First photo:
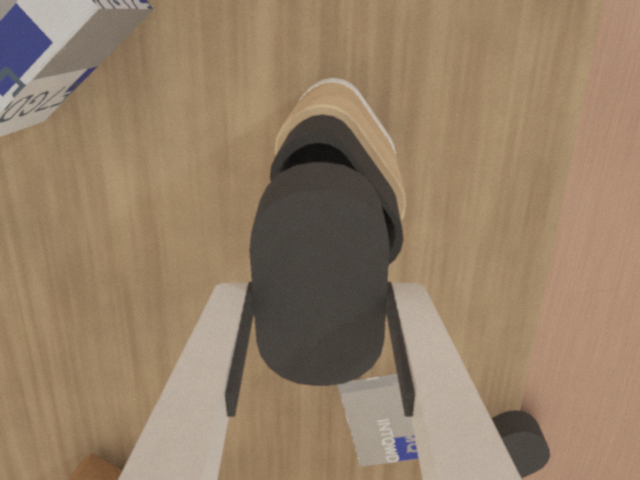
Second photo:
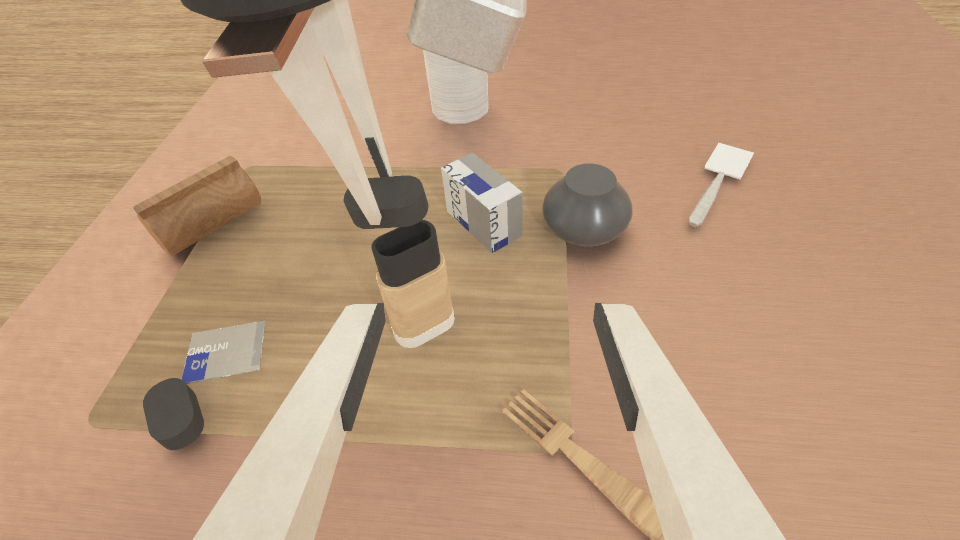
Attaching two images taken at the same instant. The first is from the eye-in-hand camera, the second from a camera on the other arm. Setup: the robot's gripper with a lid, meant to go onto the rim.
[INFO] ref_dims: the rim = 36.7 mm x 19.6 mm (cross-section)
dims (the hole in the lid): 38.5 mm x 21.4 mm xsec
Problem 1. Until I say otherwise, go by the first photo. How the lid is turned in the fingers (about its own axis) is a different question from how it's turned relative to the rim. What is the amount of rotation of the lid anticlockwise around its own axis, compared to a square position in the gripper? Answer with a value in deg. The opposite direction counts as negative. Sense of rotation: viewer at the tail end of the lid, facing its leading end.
0

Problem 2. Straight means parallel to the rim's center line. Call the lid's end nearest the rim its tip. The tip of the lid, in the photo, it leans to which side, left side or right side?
left

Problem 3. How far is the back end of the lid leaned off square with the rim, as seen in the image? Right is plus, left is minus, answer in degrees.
4°

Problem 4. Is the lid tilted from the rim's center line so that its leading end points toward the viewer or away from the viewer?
Toward

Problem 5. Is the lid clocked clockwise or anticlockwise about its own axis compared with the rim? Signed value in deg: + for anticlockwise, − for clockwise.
-36

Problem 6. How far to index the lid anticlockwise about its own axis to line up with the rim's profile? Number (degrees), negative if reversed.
36

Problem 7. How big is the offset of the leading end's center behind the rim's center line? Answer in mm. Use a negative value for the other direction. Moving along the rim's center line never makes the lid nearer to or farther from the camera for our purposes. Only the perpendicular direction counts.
5.1
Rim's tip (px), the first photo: (337, 208)
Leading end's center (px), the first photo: (320, 259)
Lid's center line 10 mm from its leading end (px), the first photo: (319, 286)
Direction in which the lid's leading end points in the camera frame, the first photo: [0.01, -0.46, 0.89]
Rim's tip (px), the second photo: (403, 238)
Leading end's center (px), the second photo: (390, 211)
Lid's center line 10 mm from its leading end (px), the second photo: (385, 198)
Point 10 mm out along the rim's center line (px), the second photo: (400, 225)
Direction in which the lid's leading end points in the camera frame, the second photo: [0.13, 0.62, 0.77]
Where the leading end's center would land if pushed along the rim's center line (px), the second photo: (396, 235)
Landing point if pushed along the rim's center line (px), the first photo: (325, 228)
